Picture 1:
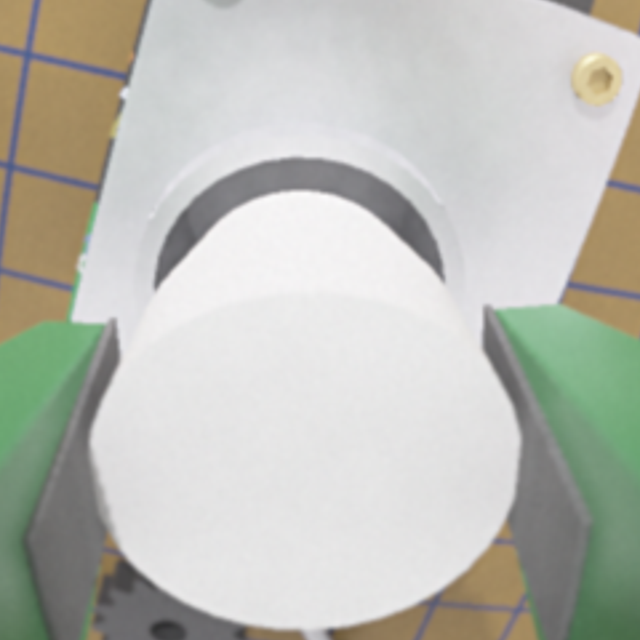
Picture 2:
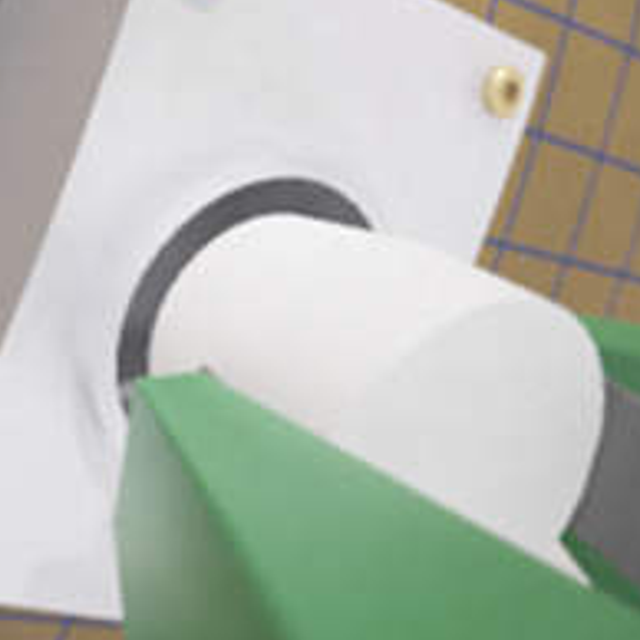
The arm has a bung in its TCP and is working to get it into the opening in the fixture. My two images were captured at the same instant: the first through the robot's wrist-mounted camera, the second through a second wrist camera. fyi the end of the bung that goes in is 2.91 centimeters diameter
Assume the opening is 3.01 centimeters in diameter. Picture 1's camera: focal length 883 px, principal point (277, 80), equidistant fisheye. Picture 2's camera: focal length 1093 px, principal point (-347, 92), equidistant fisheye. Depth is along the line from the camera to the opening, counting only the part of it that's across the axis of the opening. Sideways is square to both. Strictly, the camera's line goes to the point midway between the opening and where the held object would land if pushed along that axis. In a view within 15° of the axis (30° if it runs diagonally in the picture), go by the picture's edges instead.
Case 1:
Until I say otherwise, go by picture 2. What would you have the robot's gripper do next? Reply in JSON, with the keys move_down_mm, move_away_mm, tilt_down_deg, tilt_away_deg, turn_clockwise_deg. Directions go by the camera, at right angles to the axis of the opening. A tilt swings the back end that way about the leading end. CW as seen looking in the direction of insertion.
{"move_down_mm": -0.2, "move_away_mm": -0.1, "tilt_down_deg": 0, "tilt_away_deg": 0, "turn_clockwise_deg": 0}

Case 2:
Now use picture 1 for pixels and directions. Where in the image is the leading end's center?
(299, 298)

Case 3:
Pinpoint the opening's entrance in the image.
(299, 296)

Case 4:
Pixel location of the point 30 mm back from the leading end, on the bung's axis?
(305, 475)

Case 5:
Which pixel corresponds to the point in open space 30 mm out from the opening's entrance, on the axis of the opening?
(305, 472)

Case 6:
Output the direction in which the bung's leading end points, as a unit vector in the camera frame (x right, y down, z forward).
[0.01, -0.20, 0.98]

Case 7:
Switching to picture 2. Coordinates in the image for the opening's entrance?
(259, 332)

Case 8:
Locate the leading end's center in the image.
(259, 335)

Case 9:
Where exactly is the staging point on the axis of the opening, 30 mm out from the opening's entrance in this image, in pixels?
(445, 492)

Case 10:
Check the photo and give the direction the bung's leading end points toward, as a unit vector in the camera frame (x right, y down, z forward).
[0.01, -0.20, 0.98]

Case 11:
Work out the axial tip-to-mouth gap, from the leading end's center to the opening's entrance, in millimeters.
0.1 mm

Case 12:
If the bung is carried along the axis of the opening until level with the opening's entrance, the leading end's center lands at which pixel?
(258, 334)

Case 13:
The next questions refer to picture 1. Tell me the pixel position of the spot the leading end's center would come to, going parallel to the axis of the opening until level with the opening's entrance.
(299, 298)
